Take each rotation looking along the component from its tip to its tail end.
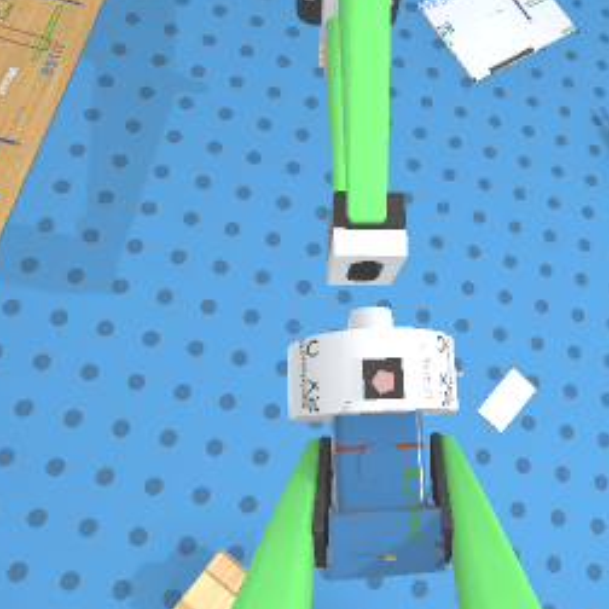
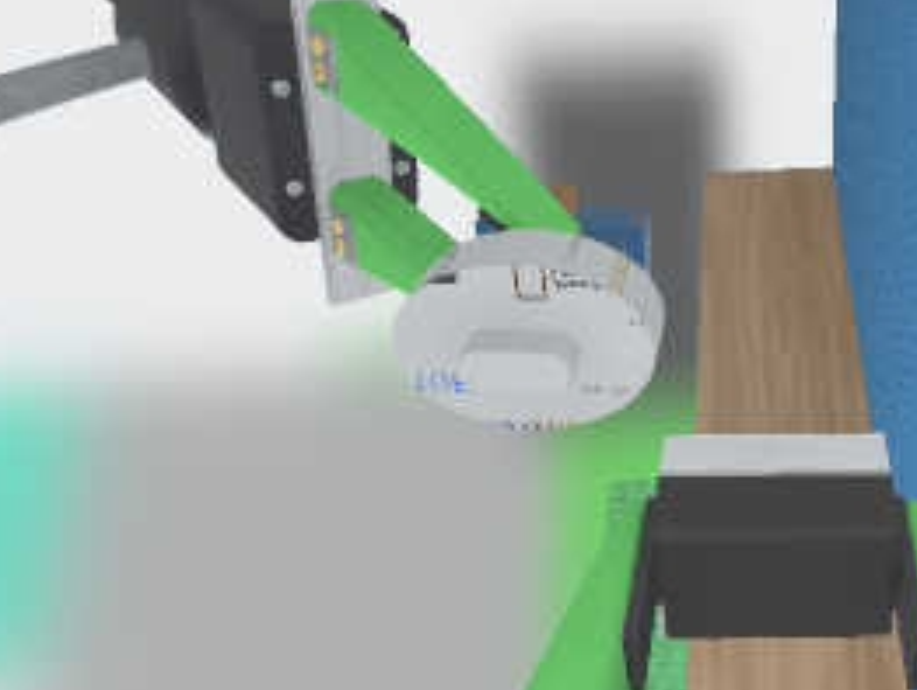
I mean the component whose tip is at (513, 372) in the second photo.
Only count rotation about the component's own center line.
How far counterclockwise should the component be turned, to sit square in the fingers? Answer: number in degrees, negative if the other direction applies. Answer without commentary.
-6
